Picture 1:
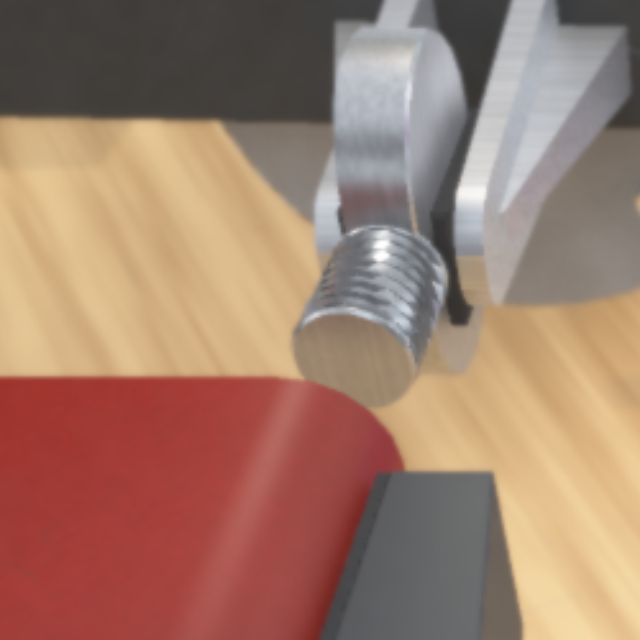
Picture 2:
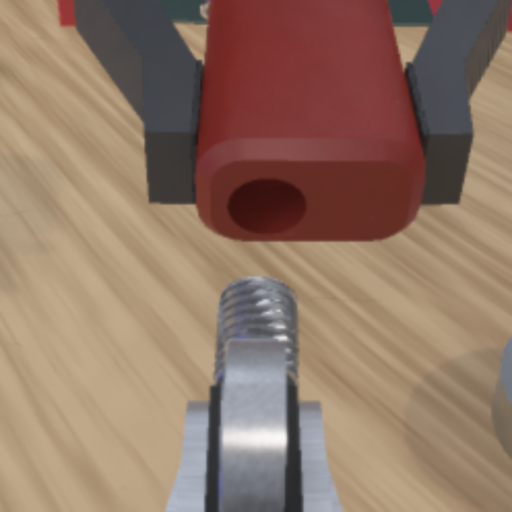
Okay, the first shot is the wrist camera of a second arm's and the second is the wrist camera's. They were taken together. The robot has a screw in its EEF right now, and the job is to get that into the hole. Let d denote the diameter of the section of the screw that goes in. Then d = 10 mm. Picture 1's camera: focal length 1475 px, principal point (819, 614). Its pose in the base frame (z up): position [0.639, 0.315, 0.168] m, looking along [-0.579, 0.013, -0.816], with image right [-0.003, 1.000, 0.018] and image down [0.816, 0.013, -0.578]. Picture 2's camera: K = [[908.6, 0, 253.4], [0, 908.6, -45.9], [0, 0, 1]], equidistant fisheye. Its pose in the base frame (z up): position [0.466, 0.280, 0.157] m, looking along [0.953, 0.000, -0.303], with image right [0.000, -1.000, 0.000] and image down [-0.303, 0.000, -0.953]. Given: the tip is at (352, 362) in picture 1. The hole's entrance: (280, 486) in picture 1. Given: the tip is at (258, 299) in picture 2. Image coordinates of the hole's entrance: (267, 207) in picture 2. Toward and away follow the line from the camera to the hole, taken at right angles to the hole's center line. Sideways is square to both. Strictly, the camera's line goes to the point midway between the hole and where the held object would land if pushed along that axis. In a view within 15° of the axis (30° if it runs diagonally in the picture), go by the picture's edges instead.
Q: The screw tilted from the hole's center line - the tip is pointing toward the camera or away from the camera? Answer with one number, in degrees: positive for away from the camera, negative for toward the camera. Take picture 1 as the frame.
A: 1

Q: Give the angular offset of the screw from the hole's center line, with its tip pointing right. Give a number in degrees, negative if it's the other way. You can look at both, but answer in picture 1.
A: -1

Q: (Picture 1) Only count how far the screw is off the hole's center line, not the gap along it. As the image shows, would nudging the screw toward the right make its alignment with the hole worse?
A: Yes
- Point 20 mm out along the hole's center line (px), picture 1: (346, 329)
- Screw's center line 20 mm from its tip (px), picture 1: (408, 232)
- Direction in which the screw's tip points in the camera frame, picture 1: [-0.02, 0.70, -0.71]
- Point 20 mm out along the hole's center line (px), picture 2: (268, 320)
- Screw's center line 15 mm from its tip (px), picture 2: (255, 397)
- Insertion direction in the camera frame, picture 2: [0.00, -0.48, 0.88]
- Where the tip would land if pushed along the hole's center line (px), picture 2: (257, 210)
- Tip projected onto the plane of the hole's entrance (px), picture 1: (300, 492)

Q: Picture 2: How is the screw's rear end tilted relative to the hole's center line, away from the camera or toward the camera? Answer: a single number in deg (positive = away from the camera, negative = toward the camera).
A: -1
